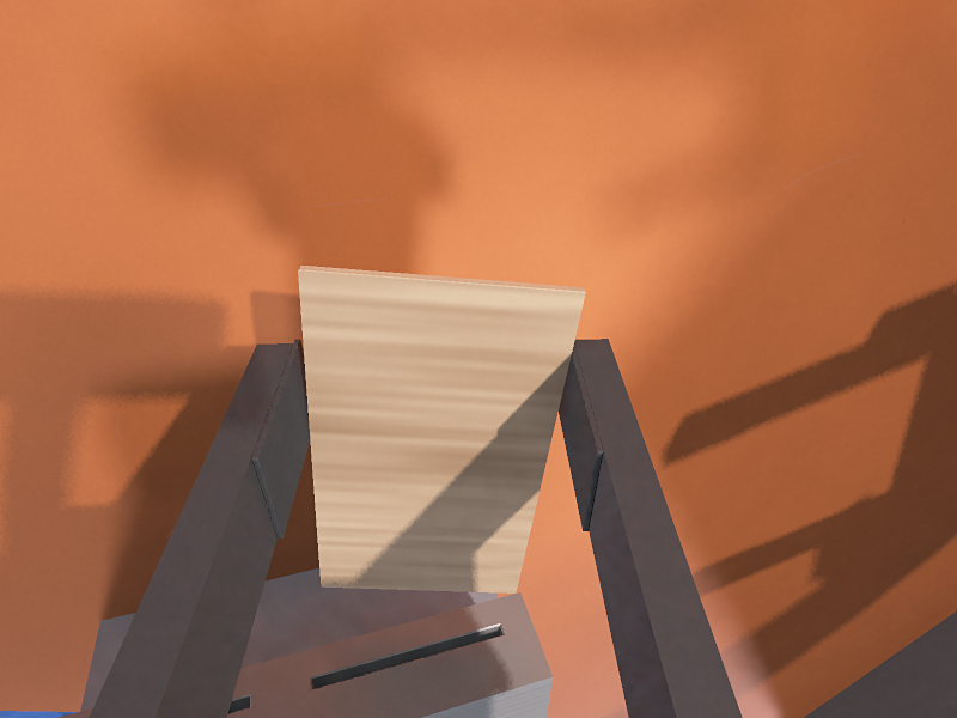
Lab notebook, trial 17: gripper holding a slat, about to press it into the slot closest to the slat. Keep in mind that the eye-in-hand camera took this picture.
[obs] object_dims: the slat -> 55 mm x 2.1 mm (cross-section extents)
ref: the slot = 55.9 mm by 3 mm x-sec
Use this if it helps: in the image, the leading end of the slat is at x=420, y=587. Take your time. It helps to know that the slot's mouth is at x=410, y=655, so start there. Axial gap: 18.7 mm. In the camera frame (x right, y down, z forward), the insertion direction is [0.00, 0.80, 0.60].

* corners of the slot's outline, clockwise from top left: x=311, y=678, x=500, y=624, x=503, y=634, x=311, y=688
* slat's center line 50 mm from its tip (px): x=430, y=460
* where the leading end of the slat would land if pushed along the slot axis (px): x=423, y=622
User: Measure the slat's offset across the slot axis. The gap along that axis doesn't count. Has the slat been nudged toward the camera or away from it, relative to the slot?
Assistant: Away from it
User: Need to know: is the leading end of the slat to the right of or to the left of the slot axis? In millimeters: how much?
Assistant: right, 5 mm
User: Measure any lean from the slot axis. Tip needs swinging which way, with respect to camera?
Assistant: Away from the camera.
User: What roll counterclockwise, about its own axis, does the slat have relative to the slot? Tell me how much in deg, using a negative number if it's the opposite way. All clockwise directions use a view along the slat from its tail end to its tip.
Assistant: -15
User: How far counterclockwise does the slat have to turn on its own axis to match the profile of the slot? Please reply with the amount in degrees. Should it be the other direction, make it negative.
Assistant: 15
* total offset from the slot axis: 11 mm
